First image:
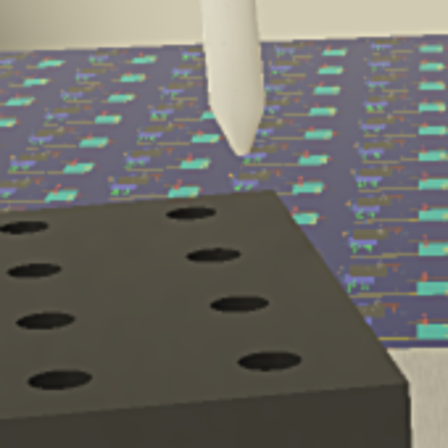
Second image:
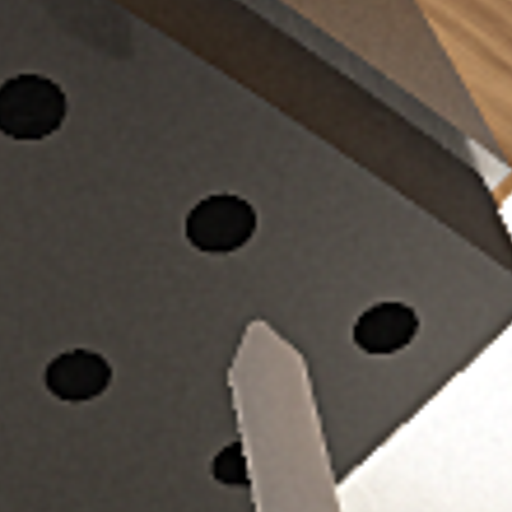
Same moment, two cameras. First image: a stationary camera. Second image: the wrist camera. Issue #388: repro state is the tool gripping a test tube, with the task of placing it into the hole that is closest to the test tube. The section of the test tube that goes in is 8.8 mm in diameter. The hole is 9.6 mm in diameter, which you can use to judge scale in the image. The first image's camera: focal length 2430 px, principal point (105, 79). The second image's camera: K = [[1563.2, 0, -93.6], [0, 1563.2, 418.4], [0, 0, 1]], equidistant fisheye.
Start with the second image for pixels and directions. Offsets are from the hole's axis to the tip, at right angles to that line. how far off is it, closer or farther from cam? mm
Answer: closer, 2.1 mm
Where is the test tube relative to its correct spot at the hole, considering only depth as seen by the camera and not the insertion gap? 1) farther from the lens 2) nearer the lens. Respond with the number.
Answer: 2
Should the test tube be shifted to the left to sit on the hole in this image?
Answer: Yes
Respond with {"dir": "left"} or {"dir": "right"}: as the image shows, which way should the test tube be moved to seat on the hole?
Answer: {"dir": "left"}
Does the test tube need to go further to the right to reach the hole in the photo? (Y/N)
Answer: N
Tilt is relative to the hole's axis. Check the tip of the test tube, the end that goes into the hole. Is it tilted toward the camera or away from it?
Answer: Toward the camera
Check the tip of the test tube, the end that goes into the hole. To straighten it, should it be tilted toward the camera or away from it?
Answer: Away from it
